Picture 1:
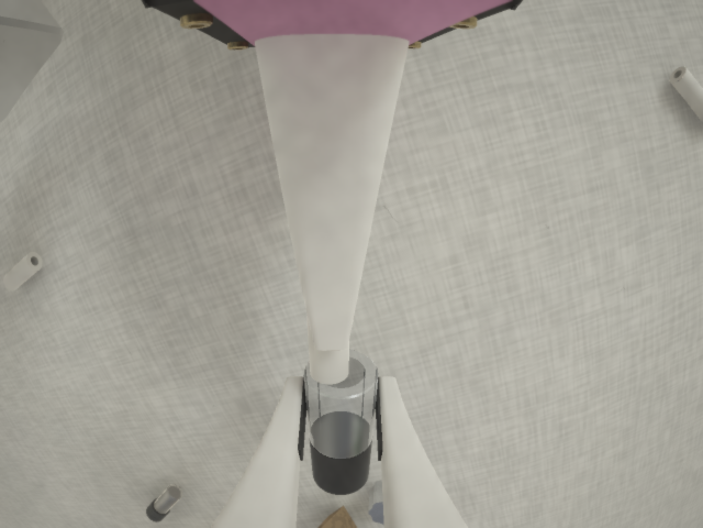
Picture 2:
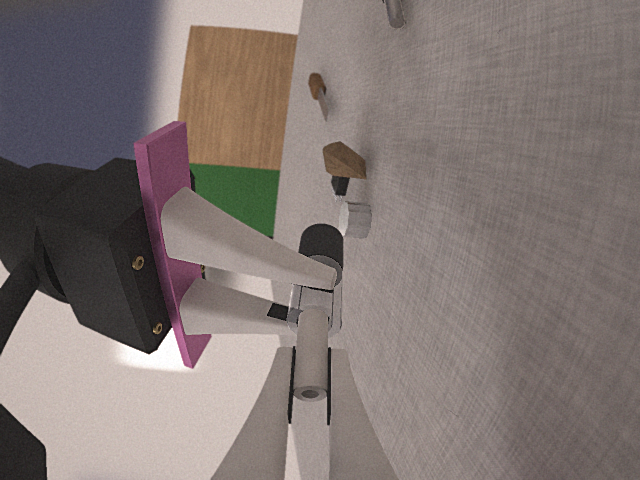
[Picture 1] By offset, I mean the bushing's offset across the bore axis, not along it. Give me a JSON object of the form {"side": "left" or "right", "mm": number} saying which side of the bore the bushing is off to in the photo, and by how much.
{"side": "left", "mm": 3.0}
